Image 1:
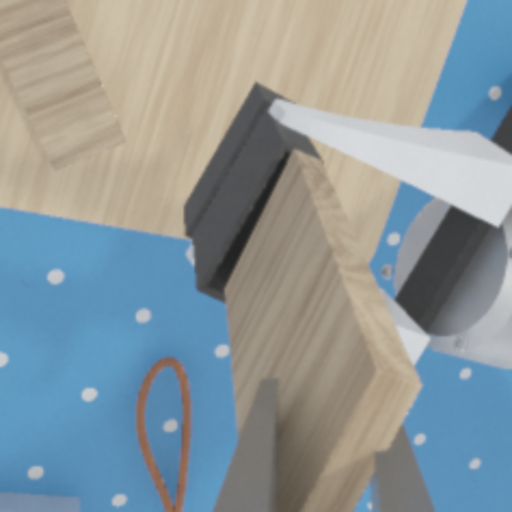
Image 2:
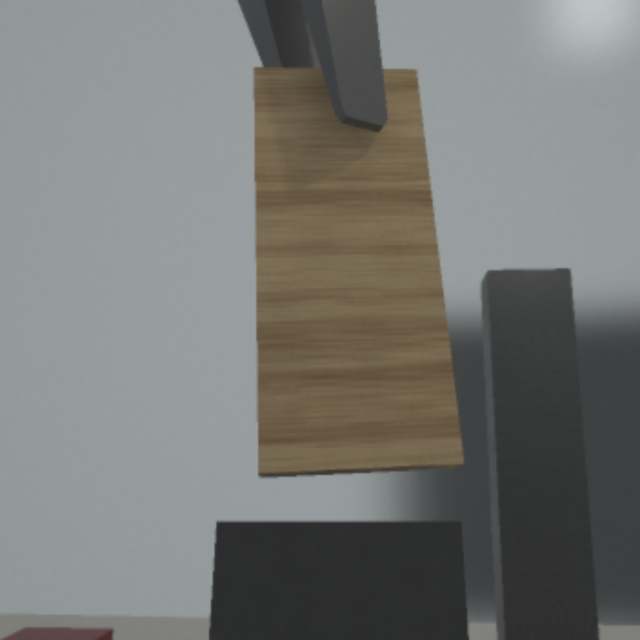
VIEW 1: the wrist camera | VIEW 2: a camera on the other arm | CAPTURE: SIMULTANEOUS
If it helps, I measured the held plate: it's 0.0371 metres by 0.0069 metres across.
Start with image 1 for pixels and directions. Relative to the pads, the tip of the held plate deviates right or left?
left
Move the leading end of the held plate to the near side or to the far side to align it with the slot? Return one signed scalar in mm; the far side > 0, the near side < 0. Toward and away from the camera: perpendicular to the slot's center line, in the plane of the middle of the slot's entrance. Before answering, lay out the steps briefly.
Image 1: tip at [272, 225], slot at [260, 226]
Image 2: tip at [360, 471], slot at [338, 522]
Let g be the gap along the axis, d the offset away from image 1's camera, and s the offset to the right in image 1
s ≈ 2.8 mm
In image 1 it looks 0.5 mm out along the axis: 0.36 g + 0.93 d - 0.02 s = 0.5
In image 2 it looks 9.0 mm out along the axis: 1.0 g + 0.04 d + 0.04 s = 9.0
Solving: g = 9.0 mm, d = -2.9 mm
Answer: 2.9
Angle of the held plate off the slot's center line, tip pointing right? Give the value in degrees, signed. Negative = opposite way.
2
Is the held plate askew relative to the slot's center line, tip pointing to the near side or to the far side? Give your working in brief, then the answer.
Tip at [272, 225]
50 mm back along its center line: [299, 340]
If it were straight, that would be at [305, 326]
The difference has a component of 11.6 px to the far side
At about 5.2 px/mm, that's 11.6 / 5.2 = 2.2 mm
Its back end leans asin(2.2 / 50) = 3° that way, so its tip points to the near side
Answer: near side
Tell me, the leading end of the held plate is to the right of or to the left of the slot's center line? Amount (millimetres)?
right, 2.8 mm
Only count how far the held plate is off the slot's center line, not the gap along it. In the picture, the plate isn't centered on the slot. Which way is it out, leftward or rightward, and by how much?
Rightward, 2.8 mm
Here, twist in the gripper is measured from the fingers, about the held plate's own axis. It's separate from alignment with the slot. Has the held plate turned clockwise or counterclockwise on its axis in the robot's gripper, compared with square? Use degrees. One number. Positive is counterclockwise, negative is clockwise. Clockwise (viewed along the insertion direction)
-26
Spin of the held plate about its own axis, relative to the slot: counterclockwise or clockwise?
counterclockwise
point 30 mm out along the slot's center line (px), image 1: [275, 278]
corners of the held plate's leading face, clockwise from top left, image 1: [294, 148], [321, 160], [251, 299], [224, 289]
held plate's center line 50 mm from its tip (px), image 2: [344, 227]
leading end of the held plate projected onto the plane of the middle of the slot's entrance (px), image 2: [361, 522]
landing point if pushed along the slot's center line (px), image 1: [268, 212]
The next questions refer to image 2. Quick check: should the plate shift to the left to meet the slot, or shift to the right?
It should shift to the left.
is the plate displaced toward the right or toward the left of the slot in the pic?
toward the right
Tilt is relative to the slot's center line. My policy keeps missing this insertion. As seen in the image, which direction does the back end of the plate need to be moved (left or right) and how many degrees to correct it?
Right, 3 degrees
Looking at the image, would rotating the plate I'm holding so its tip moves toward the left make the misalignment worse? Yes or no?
No
